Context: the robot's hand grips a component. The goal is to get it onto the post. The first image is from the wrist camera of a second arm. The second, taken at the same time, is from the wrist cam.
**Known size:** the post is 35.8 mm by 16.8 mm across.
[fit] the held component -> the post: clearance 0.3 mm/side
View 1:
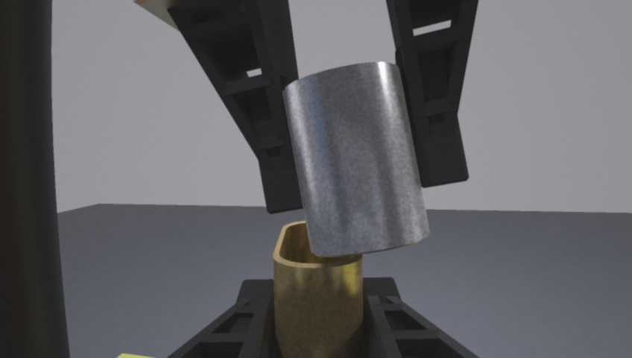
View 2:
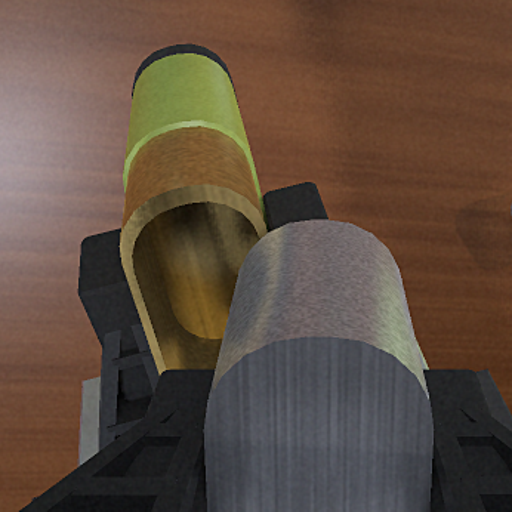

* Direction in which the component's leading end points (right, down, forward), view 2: [-0.01, -0.28, 0.96]
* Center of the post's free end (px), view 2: x=216, y=319
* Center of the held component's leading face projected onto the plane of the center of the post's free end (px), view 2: x=314, y=351
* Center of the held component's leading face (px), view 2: x=319, y=366
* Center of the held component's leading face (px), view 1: x=373, y=233
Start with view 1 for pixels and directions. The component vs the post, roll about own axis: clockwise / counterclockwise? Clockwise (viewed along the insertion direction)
Clockwise
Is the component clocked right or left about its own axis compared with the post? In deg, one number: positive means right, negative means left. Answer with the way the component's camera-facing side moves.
-11
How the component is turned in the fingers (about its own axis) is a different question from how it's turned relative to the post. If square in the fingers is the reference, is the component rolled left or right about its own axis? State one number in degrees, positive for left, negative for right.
0
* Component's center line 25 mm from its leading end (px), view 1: x=349, y=104
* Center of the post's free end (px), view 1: x=317, y=238
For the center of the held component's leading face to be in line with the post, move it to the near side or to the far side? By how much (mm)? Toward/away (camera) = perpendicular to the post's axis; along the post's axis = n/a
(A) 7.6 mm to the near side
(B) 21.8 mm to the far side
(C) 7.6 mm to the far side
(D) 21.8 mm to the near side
C
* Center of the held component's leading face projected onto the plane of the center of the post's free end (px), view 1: x=373, y=249
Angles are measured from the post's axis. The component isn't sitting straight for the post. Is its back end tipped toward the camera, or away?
Away
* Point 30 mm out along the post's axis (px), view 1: x=315, y=95
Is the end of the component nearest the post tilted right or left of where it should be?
right
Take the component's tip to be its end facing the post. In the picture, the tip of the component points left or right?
right
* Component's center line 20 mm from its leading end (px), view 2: x=318, y=478
